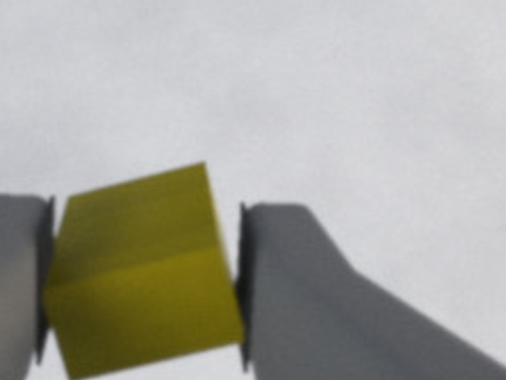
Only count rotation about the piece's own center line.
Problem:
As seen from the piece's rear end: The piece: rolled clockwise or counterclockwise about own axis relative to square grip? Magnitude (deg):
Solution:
counterclockwise, 16.9°
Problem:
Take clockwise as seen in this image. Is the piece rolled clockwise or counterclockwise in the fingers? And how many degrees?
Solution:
counterclockwise, 16.9°
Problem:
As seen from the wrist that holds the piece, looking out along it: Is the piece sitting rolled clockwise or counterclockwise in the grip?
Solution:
counterclockwise
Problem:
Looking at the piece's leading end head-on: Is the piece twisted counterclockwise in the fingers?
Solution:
no
